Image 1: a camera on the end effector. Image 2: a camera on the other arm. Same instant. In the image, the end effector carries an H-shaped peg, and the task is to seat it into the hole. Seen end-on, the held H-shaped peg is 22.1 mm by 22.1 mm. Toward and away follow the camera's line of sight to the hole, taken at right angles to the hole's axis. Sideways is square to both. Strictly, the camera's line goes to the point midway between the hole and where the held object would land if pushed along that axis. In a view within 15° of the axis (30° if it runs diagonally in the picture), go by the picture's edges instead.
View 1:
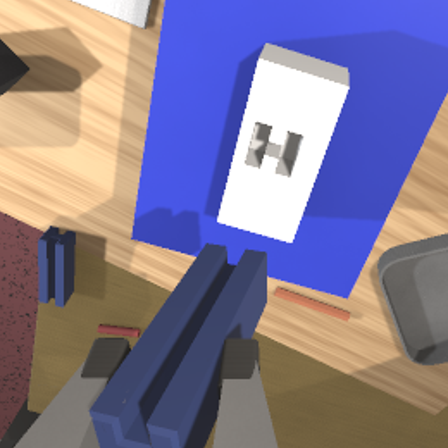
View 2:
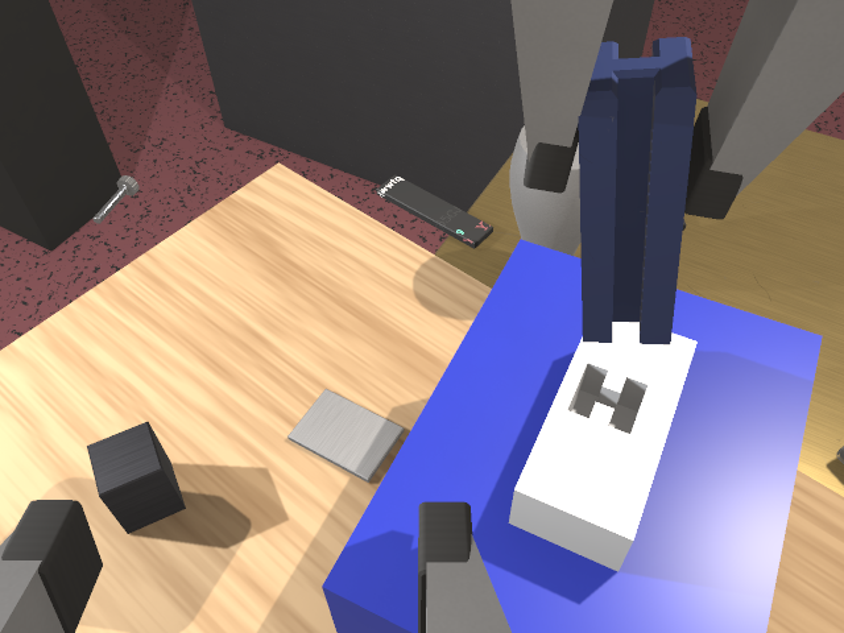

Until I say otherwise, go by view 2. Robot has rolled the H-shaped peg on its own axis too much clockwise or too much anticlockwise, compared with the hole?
anticlockwise

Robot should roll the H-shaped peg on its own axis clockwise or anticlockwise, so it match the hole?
clockwise

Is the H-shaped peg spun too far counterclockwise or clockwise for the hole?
Counterclockwise

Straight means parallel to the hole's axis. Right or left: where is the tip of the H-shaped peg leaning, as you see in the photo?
right

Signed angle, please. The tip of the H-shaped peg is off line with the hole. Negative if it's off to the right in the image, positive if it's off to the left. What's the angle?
-9°

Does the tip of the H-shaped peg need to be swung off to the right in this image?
No.

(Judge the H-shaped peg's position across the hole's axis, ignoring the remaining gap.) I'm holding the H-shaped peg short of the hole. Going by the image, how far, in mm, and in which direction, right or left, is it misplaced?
2.1 mm, left

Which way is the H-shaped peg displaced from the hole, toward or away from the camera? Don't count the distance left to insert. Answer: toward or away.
toward
